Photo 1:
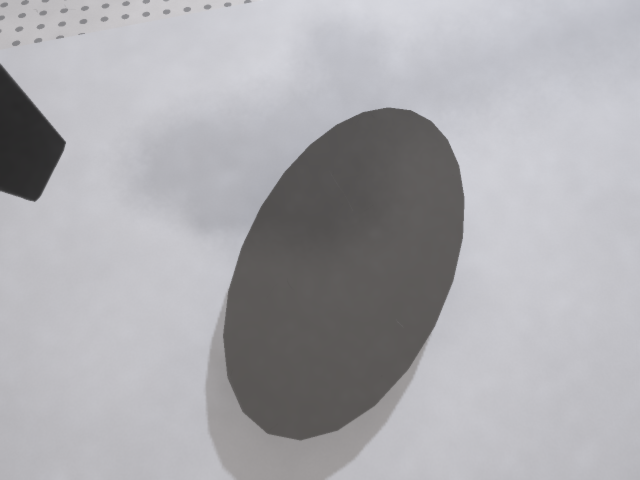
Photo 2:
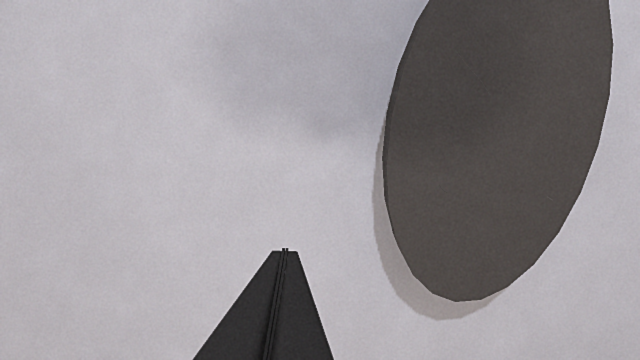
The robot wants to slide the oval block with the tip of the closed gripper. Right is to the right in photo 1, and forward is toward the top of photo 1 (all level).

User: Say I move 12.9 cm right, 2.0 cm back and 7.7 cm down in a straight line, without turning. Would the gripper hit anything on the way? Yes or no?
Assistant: Yes
